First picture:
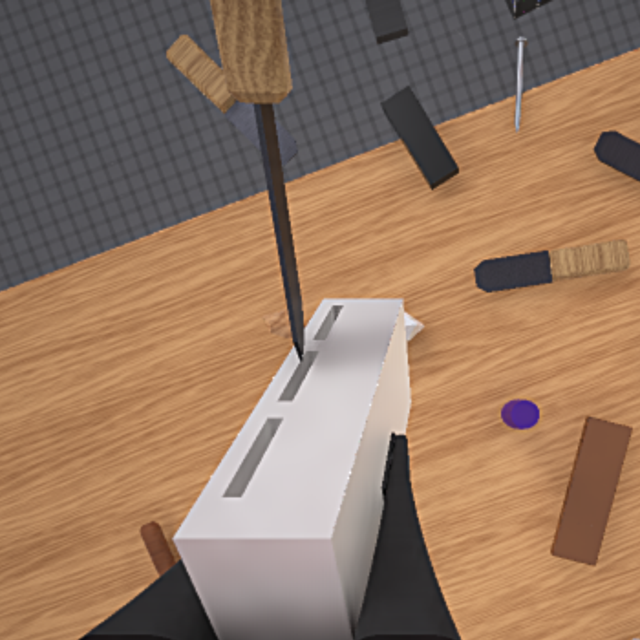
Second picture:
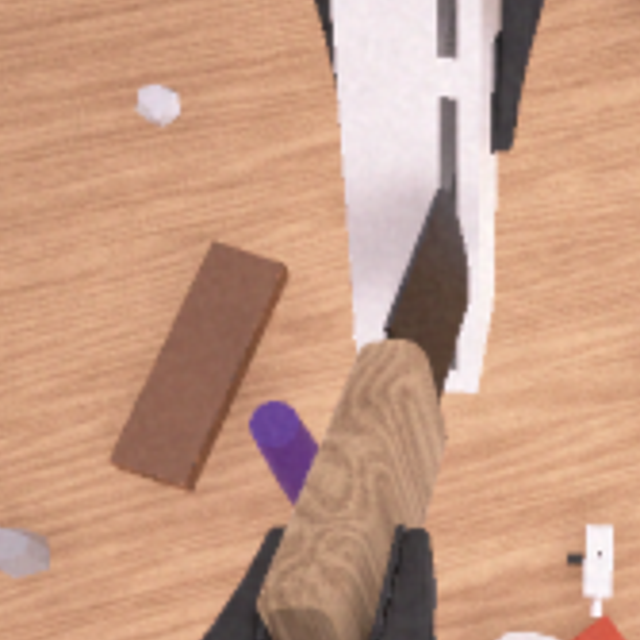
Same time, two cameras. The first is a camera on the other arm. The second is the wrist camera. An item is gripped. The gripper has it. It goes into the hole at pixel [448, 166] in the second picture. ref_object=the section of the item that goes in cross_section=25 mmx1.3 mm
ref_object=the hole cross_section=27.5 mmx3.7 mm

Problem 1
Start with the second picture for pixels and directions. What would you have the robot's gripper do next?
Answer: Tilt the item's back end 2° to the right, pivoting on its tip. Roll it 12° clockwise, as seen from its back end. Shift the item 5 mm to the left and 12 mm toward the viewer. Then guide it straight in.
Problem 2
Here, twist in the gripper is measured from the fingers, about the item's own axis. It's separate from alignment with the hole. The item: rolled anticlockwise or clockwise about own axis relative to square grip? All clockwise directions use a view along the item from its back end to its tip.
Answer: anticlockwise
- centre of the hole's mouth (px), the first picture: (299, 374)
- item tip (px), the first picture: (302, 349)
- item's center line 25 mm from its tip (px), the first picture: (288, 259)
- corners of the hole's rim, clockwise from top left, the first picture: (306, 351), (319, 351), (292, 401), (276, 401)
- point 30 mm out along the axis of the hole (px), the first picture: (275, 259)
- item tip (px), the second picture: (459, 228)
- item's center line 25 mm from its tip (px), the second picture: (439, 289)
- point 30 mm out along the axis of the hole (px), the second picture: (428, 237)
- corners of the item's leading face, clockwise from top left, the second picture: (451, 196), (454, 196), (468, 259), (465, 259)
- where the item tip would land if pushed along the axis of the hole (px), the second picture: (460, 226)
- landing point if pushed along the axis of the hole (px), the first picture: (303, 352)
